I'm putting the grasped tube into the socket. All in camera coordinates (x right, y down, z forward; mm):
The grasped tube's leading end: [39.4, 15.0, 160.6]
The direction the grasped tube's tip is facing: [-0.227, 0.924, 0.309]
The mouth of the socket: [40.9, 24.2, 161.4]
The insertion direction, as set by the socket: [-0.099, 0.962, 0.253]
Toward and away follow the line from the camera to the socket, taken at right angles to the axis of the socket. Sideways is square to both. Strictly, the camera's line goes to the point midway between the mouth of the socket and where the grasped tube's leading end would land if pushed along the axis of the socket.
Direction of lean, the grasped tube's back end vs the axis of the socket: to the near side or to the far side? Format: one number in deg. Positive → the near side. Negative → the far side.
1

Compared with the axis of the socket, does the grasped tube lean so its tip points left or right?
left

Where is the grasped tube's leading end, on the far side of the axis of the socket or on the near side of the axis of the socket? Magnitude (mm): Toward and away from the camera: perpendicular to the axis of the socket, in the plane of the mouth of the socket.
0.8 mm to the far side

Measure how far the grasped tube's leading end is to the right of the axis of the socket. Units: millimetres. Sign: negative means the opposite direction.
-2.7
